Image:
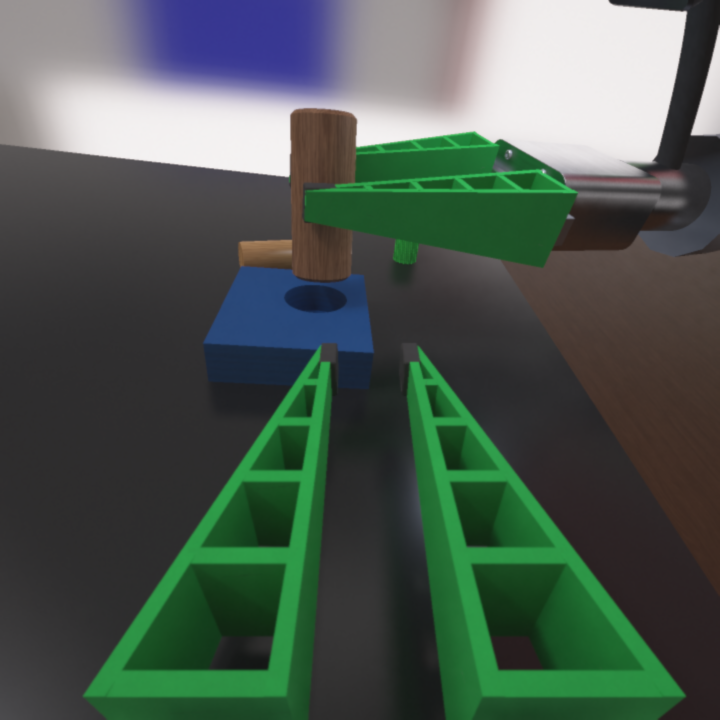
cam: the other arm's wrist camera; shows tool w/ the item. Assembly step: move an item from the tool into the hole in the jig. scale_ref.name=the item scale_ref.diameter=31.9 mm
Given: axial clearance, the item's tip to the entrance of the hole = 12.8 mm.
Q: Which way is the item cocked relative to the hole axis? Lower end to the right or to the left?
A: Right

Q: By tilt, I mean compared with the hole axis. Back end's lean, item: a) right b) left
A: b

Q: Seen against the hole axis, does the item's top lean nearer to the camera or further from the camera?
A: Further

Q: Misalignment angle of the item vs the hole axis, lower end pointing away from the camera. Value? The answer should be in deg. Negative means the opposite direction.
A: -10

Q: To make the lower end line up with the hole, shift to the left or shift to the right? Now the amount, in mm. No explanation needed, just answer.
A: Left, 3 mm

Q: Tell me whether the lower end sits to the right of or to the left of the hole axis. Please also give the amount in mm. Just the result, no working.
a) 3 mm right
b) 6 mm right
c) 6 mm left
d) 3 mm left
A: a

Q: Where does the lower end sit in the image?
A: (321, 276)

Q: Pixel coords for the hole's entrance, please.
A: (315, 298)

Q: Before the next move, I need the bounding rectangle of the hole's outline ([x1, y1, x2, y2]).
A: [284, 284, 346, 313]

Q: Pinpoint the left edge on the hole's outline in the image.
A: (284, 296)

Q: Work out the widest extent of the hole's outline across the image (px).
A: 63 px

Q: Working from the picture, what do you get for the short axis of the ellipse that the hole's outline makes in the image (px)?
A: 28 px

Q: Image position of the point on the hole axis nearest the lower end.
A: (316, 276)

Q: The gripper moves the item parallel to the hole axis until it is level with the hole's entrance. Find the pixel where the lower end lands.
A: (320, 297)
